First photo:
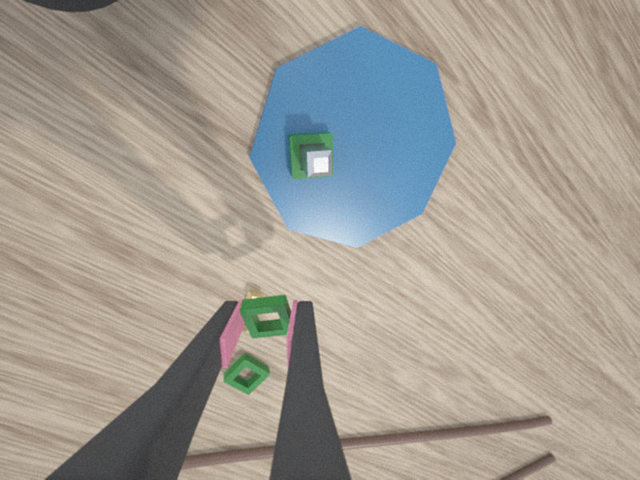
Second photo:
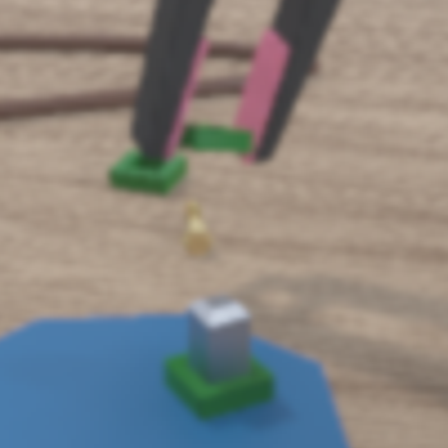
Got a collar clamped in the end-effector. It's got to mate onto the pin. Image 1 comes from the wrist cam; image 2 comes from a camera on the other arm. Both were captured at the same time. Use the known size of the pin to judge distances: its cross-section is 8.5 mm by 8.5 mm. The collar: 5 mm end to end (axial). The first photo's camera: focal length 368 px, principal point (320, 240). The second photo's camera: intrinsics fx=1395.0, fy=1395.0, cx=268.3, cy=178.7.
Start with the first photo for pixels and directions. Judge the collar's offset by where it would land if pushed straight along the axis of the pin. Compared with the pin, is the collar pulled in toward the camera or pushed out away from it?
Pushed out

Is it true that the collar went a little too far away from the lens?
Yes

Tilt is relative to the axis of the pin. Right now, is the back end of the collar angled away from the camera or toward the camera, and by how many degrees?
Away from the camera, 10 degrees

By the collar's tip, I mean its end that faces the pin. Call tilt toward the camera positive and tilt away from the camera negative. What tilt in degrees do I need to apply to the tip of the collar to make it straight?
-10°

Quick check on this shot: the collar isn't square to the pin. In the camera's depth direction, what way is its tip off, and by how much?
Toward the camera, 10°

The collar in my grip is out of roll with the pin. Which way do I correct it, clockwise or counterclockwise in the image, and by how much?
Clockwise, by 9°.

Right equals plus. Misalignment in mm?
-35 mm

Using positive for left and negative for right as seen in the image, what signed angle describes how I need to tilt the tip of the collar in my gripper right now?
16°

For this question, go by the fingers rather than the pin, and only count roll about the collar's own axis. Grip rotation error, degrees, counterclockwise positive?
+9°
